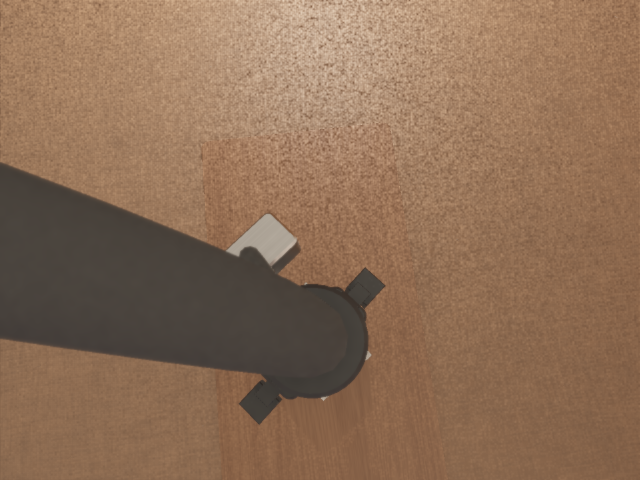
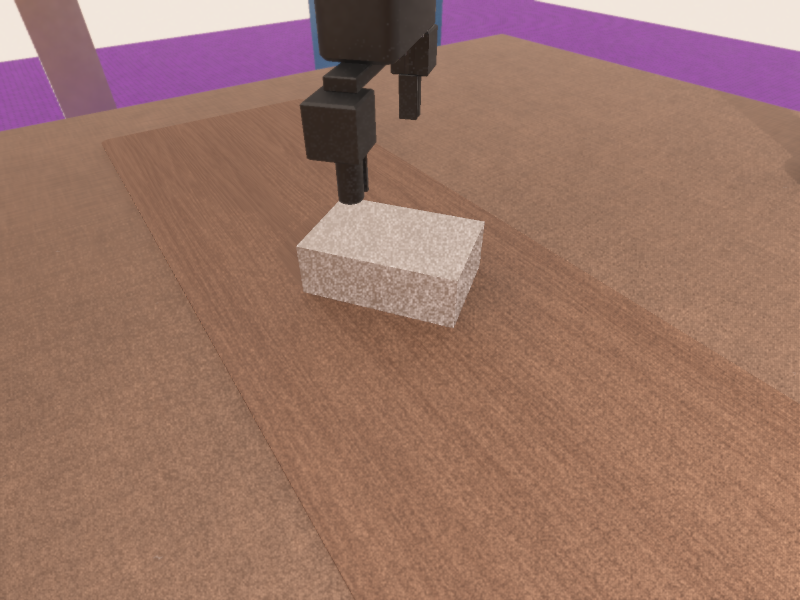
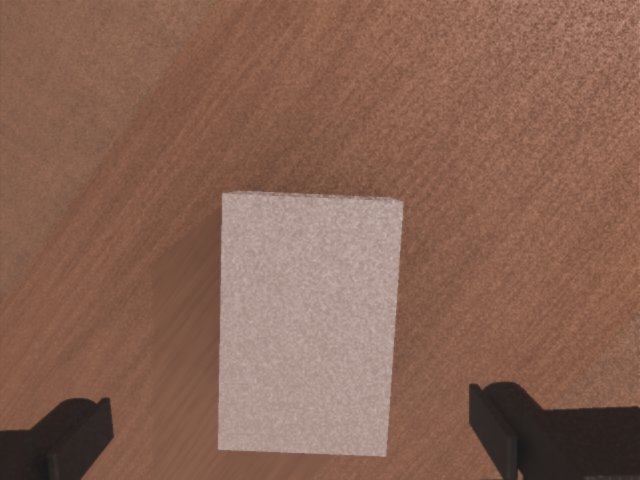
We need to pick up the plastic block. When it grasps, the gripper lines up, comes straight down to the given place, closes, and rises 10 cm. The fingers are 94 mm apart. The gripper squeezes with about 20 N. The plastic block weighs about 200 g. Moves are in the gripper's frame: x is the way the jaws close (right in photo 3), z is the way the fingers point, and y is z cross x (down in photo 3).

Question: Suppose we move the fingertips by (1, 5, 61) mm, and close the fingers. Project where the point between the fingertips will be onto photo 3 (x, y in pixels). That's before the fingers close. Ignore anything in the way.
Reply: (303, 345)

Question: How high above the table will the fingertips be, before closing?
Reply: 25 mm

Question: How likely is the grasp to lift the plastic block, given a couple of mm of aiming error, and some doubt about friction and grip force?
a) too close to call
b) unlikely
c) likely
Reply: c

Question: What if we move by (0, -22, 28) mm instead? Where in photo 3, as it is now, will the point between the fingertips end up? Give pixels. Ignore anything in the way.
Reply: (292, 302)

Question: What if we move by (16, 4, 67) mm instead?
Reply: (341, 337)

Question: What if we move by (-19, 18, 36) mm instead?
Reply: (245, 409)

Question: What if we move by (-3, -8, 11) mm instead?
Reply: (279, 363)

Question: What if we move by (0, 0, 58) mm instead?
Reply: (299, 336)

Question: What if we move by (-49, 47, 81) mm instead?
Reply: (197, 424)
